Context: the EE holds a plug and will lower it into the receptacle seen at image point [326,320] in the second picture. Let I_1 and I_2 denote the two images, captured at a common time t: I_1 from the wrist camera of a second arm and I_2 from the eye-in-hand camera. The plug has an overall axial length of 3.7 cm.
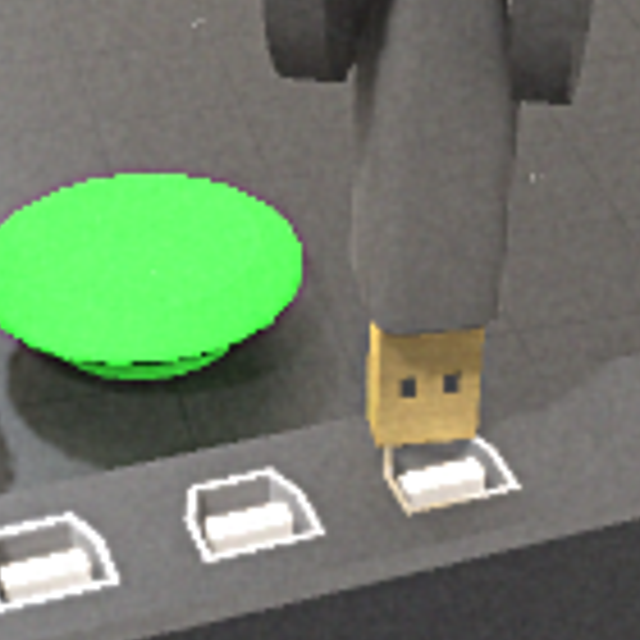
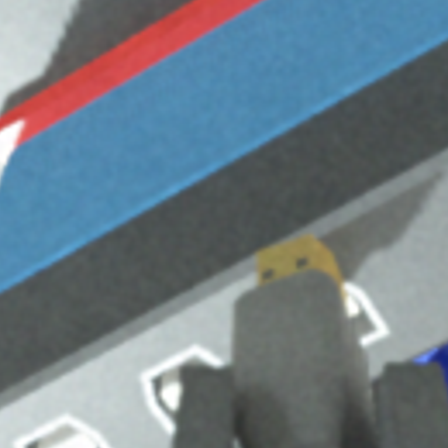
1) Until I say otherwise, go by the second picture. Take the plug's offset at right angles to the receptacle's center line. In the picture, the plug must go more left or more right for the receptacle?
More right

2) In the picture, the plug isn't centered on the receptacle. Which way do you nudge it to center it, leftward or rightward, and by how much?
Rightward, 2.7 mm

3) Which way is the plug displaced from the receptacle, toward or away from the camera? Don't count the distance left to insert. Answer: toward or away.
toward

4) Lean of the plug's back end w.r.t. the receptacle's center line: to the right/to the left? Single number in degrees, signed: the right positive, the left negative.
0

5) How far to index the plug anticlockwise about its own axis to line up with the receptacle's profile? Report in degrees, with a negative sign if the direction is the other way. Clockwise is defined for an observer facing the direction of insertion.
11

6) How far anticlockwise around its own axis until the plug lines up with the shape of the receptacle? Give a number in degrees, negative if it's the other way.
11
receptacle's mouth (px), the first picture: (442, 467)
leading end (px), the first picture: (417, 417)
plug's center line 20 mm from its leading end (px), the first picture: (429, 194)
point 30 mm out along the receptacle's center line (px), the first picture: (463, 111)
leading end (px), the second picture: (296, 272)
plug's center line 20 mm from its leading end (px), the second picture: (302, 378)
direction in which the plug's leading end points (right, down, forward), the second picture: [-0.01, -0.49, 0.87]
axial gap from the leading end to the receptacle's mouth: 0.2 mm
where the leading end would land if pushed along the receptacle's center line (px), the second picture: (296, 271)
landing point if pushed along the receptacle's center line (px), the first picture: (417, 419)

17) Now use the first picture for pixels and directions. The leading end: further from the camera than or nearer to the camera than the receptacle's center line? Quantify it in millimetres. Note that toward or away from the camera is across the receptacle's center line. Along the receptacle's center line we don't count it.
6.1 mm further
